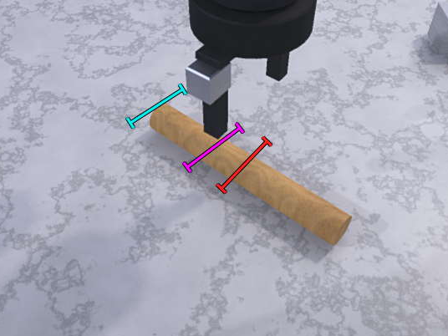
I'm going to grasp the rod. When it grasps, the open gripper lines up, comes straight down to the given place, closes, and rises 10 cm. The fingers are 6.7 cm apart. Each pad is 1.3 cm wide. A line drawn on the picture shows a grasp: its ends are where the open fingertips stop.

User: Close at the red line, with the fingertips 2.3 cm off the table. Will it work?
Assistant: No.
